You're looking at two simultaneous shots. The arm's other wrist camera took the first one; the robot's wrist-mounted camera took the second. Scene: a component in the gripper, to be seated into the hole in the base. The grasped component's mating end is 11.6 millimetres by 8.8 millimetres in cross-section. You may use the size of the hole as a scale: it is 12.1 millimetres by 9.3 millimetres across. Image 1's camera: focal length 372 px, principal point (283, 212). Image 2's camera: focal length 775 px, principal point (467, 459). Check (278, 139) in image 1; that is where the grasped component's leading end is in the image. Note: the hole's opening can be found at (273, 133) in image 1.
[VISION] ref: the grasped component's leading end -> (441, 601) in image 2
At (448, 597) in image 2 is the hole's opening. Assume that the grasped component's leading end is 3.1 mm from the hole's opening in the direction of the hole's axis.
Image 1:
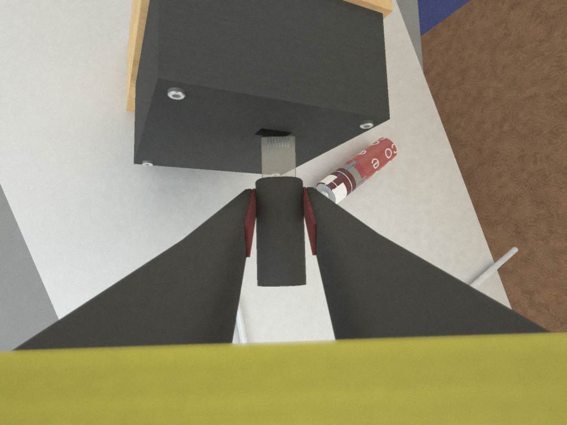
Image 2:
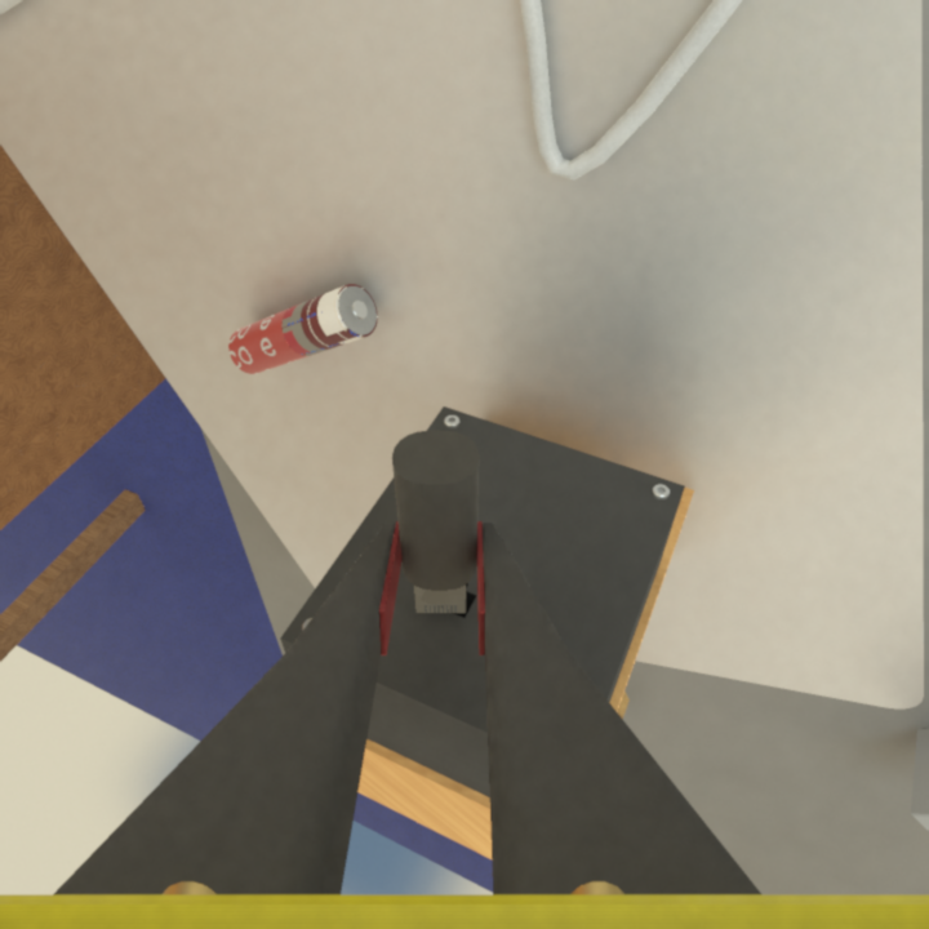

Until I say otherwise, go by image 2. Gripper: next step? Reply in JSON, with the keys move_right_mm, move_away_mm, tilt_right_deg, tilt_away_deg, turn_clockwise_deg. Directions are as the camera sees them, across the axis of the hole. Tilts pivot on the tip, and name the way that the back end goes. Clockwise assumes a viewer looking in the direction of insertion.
{"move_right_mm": 1.8, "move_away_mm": 2.9, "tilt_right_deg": 0, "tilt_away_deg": 0, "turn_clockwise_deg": 25}
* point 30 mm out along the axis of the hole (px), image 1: (275, 215)
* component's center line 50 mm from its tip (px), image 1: (281, 282)
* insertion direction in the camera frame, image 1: [-0.03, -0.99, 0.13]
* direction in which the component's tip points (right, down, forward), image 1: [-0.03, -0.99, 0.12]
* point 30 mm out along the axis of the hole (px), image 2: (446, 522)
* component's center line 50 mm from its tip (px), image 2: (435, 459)
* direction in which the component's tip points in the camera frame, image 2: [0.00, 0.68, 0.74]
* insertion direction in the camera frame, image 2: [0.00, 0.67, 0.74]
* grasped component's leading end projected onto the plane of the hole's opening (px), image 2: (441, 608)
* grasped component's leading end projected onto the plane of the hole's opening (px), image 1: (277, 130)
